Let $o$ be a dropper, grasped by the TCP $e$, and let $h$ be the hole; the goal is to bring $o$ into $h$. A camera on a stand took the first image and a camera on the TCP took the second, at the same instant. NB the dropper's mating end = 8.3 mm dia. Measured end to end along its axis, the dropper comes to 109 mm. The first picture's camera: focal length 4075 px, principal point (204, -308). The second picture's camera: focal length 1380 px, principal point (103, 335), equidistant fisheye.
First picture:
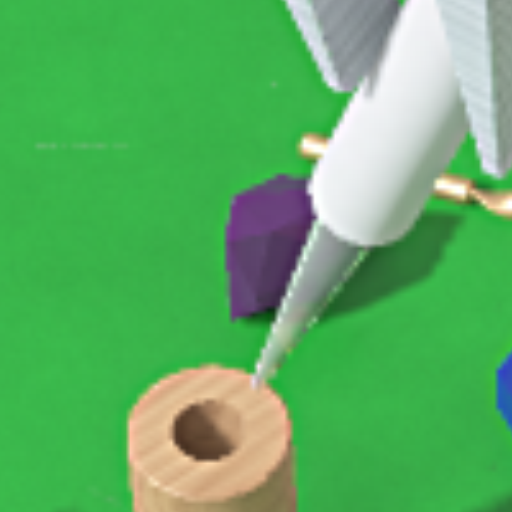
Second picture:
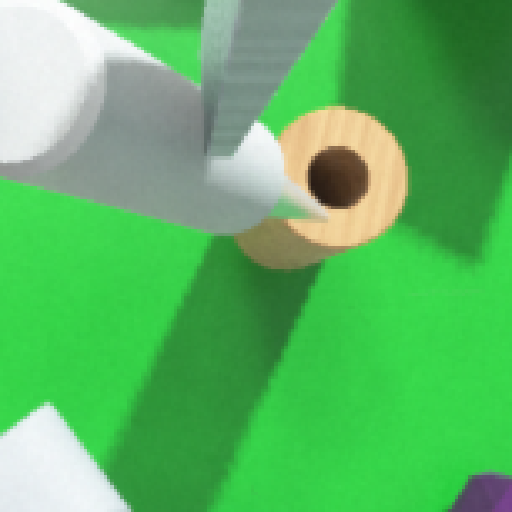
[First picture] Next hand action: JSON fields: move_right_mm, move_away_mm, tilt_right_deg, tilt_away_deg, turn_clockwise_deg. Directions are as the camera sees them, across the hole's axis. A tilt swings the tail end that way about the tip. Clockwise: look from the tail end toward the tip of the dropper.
{"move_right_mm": -6.6, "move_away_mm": -2.7, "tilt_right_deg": -15, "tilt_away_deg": 14, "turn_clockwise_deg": 0}
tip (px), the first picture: (256, 385)
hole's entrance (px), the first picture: (209, 430)
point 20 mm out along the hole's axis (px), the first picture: (200, 331)
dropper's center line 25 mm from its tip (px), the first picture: (304, 302)
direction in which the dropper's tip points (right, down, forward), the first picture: [-0.22, 0.55, 0.80]
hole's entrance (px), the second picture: (338, 177)
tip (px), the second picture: (324, 217)
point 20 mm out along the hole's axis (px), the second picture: (364, 160)
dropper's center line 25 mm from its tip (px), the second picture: (285, 200)
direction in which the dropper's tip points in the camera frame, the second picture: [0.35, 0.00, 0.94]
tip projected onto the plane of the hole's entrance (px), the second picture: (319, 220)
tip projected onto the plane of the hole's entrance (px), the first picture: (258, 409)
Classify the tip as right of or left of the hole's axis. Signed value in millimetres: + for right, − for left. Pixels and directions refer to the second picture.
-3.0
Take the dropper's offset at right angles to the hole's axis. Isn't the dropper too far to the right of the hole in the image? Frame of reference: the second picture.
No
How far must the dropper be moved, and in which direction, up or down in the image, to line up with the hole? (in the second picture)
6.4 mm up
